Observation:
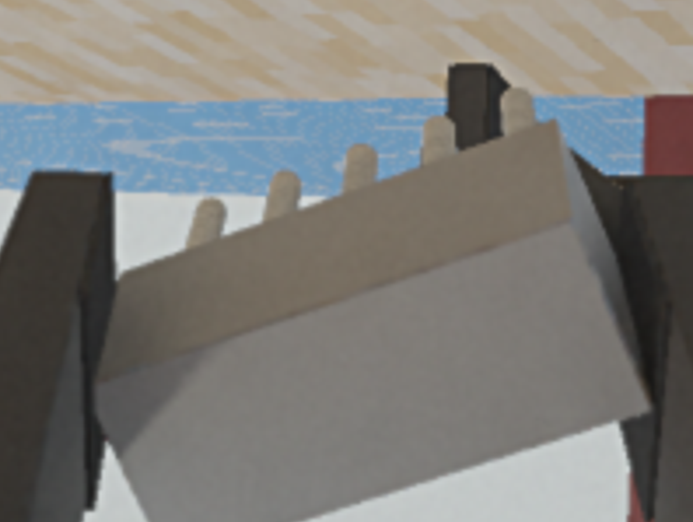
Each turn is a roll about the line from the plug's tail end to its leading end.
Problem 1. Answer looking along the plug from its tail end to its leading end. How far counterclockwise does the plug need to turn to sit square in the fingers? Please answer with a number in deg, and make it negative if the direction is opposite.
-24

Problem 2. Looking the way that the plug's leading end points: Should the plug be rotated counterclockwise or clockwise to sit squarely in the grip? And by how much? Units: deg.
24 degrees clockwise

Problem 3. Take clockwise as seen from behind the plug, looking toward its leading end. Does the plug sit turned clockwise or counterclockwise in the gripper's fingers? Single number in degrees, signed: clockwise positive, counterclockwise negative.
-24
